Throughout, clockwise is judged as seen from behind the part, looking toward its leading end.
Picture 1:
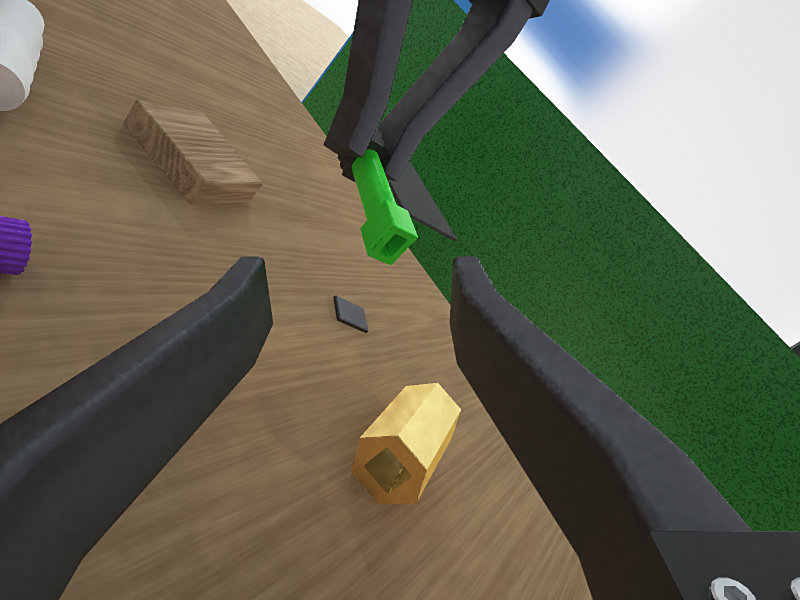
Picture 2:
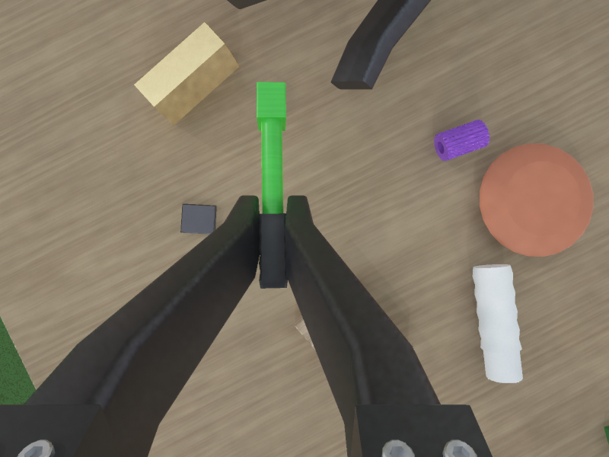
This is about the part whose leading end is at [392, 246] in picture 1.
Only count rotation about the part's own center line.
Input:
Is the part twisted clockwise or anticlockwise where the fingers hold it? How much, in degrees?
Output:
4.1° clockwise
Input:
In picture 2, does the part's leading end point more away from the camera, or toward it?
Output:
Away
